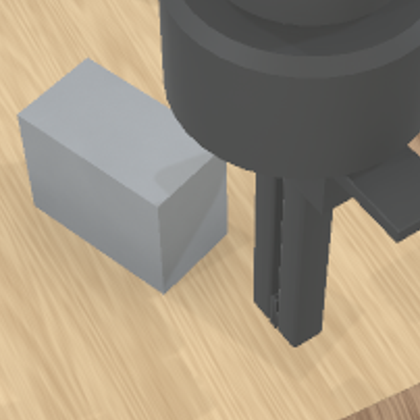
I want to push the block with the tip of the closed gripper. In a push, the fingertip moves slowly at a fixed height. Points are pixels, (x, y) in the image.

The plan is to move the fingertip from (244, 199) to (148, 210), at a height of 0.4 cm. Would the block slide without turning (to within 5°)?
No.
